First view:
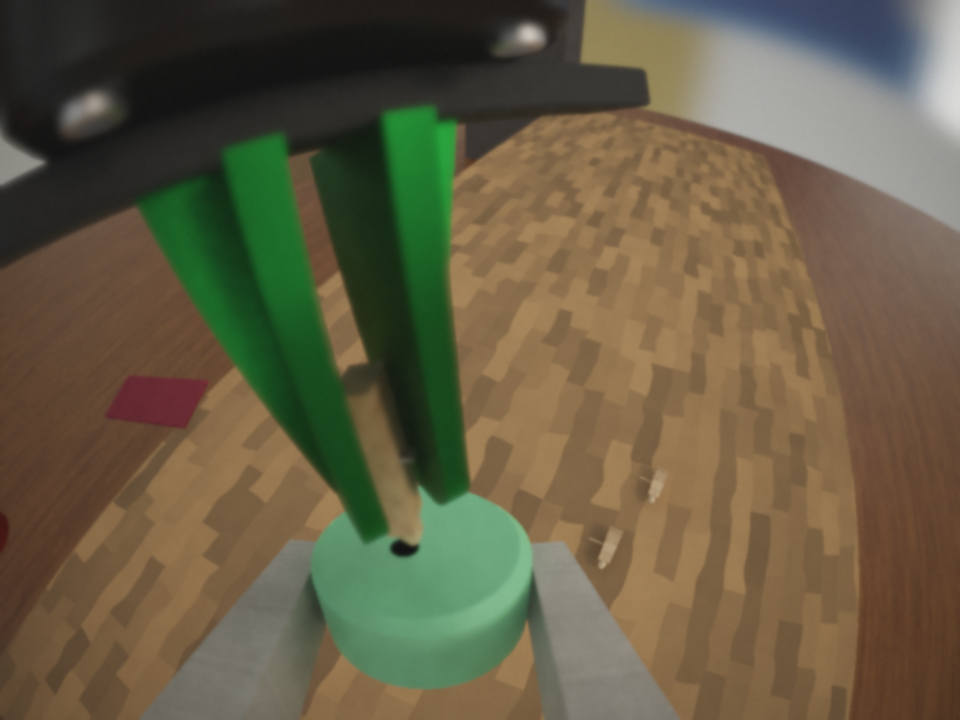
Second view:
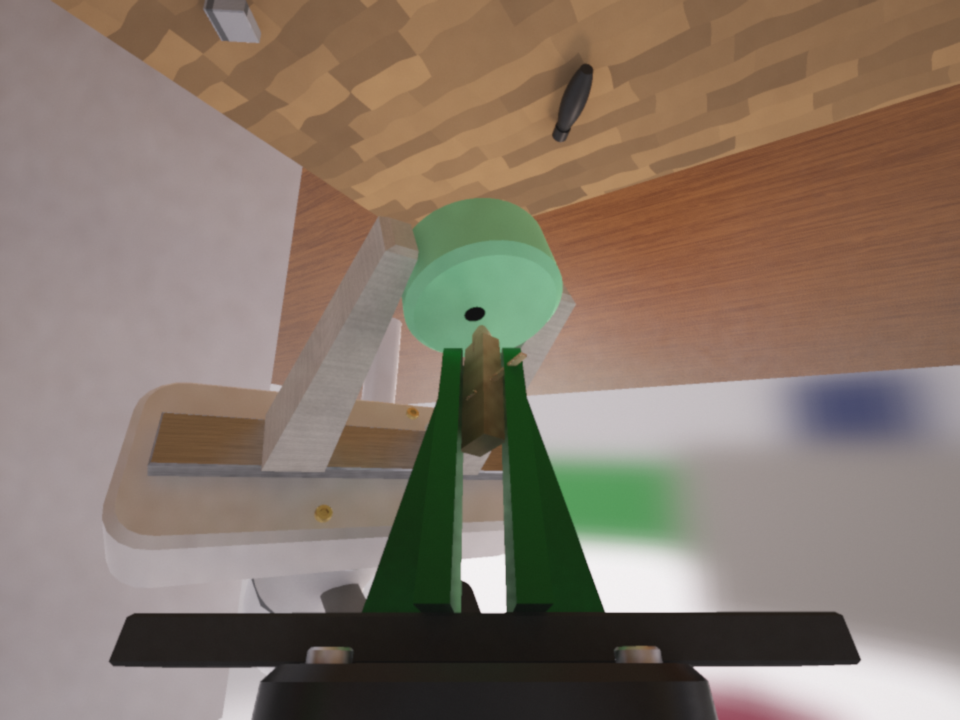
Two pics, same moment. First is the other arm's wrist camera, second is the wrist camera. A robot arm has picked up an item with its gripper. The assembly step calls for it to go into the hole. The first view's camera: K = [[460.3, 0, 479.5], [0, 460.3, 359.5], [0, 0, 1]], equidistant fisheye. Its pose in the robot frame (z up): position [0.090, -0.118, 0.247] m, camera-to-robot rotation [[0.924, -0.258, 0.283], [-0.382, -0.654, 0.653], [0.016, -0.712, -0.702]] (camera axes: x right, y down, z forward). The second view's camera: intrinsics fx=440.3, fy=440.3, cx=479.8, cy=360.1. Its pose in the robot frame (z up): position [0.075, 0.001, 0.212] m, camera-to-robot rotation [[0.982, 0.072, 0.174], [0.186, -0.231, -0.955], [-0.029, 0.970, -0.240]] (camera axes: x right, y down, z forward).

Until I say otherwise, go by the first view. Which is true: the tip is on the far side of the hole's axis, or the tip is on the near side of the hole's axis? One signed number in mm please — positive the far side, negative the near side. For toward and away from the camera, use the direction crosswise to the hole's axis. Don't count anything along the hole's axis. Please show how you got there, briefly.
The first view: tip at (414,540), hole at (404,547)
The second view: tip at (481,327), hole at (474,314)
Let g be the gap along the axis, d the offset away from the first view's camera, and s the offset to the right in the first view
s ≈ 1.6 mm
In the first view it looks 0.9 mm out along the axis: 0.75 g + 0.67 d - 0.01 s = 0.9
In the second view it looks 3.2 mm out along the axis: 0.75 g - 0.58 d + 0.32 s = 3.2
Solving: g = 2.5 mm, d = -1.4 mm
Final answer: -1.4
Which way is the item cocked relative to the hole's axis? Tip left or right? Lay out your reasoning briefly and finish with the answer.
Tip at (414,540)
20 mm back along its center line: (375,433)
If it were straight, that would be at (402,423)
The difference has a component of 27.5 px left
At about 7.73 px/mm, that's 27.5 / 7.73 = 3.6 mm
Its back end leans asin(3.6 / 20) = 10° that way, so its tip points right
Final answer: Right
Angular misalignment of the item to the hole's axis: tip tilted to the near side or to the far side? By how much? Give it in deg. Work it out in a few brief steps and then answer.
If it were straight, the item would be seen about 49° from end-on
It's seen about 45° from end-on
Its back end leans 49 - 45 = 4° to the near side, so its tip points to the far side
Final answer: Far side, 4 degrees
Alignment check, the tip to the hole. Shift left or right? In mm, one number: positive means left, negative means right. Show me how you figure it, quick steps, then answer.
Tip at (414,540), hole at (404,547)
Gap along the axis ≈ 2.5 mm
Pushed straight in, it lands at (415,552)
Its miss has a component of 10.2 px right
Scale that way ≈ 6.41 px/mm
Offset = 10.2 / 6.41 = 1.6 mm
Final answer: 1.6
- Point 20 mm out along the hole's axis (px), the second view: (494,390)
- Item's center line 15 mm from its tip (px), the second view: (481,385)
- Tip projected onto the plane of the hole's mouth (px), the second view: (479,319)
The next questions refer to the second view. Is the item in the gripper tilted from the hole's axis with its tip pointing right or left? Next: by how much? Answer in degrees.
Right, 11 degrees
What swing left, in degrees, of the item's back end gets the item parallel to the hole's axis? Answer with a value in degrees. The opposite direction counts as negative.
-11
